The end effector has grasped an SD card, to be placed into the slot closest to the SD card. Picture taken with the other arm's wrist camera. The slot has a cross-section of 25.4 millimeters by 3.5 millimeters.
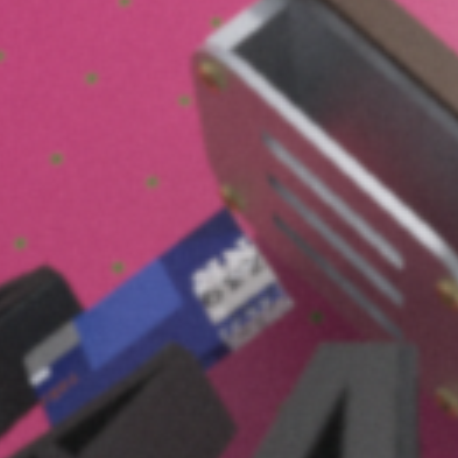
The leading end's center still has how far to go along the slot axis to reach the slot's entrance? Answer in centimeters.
1.20 cm
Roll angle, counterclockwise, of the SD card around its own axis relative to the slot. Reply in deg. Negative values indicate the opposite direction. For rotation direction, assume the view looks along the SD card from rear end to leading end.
32
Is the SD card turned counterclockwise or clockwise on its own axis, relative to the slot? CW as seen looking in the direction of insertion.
counterclockwise
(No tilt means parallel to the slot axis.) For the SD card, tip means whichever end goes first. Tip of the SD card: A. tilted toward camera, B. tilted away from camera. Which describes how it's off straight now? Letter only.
A
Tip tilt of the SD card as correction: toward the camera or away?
As correction, the tip should be tilted 19° away from the camera.
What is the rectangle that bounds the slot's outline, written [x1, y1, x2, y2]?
[261, 127, 401, 269]
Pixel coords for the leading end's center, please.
[258, 253]
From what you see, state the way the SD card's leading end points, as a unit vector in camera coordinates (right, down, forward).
[0.80, -0.61, 0.02]
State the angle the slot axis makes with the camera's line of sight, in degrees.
71°
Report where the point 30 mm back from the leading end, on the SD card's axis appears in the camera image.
[60, 403]
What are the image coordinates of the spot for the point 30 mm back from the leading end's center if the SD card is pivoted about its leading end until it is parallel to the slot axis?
[64, 409]
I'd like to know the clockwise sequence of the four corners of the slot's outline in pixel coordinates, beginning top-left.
[261, 127], [401, 255], [401, 269], [263, 142]
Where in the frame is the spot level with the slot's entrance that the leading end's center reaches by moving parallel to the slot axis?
[331, 194]
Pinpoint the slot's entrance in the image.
[330, 197]
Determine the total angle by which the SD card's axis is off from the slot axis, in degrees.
19°
